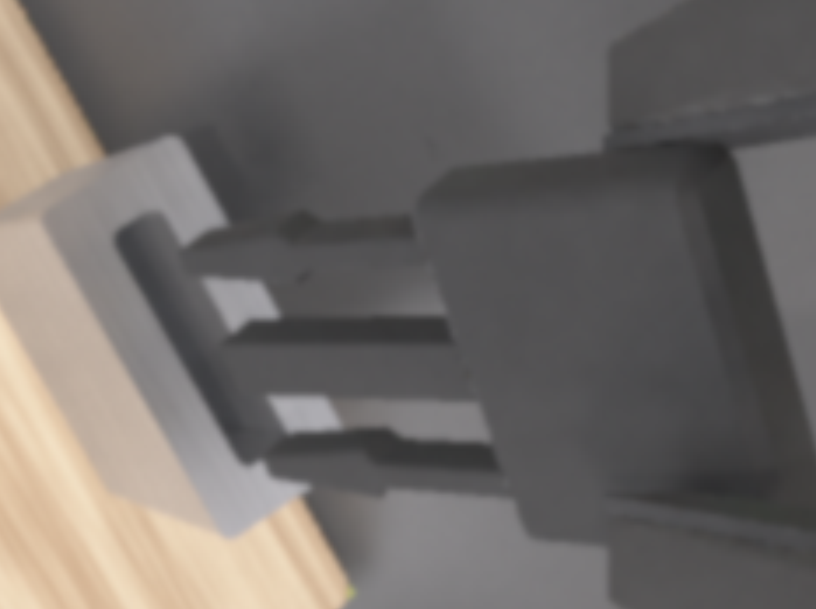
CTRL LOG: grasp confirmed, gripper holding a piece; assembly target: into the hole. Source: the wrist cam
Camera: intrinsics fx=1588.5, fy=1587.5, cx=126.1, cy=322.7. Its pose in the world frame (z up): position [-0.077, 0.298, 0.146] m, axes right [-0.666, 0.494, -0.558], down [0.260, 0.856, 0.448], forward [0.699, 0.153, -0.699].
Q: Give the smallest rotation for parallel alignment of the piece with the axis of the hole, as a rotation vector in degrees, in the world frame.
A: [6, 22, 11]
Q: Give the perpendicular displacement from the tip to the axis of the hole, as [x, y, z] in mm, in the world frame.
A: [-1.4, 0.2, -2.3]
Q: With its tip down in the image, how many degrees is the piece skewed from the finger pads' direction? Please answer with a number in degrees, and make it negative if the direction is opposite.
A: 1
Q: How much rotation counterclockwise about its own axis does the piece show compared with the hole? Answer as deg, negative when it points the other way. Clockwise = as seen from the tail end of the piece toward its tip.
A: -1
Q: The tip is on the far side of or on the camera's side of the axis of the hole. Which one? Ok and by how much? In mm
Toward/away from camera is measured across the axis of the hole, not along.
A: camera's side, 2.3 mm
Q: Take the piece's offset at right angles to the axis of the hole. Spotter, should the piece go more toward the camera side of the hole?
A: No
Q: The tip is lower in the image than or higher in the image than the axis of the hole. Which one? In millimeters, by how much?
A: lower, 1.4 mm
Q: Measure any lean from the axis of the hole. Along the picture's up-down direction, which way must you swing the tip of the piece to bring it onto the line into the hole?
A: Upward
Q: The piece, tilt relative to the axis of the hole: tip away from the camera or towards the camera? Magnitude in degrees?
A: towards, 25°
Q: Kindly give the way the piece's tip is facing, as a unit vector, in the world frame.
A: [0.97, -0.21, -0.14]
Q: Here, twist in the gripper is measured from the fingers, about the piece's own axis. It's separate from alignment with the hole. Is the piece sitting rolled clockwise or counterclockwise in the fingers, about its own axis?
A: counterclockwise
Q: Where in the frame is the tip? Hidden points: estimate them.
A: (240, 356)
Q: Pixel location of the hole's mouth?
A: (201, 339)
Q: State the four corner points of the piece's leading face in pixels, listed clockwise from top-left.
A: (176, 252), (209, 227), (300, 453), (270, 481)
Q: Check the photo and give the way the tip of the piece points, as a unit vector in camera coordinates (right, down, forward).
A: [-0.67, 0.01, 0.74]
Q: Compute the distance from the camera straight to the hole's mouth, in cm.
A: 15.5 cm
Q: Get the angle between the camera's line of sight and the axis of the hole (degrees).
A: 19°
